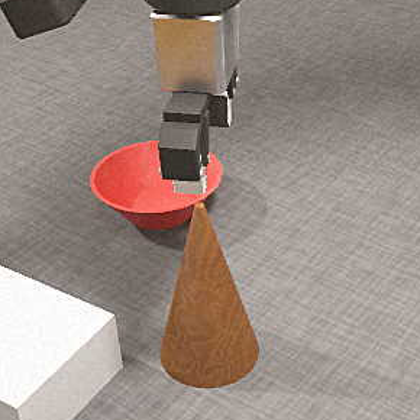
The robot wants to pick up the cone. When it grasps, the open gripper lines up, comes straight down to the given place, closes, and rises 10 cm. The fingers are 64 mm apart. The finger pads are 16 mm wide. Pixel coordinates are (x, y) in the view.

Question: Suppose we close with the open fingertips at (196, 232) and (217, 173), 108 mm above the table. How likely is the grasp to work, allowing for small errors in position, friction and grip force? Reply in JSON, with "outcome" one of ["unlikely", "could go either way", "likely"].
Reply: {"outcome": "likely"}
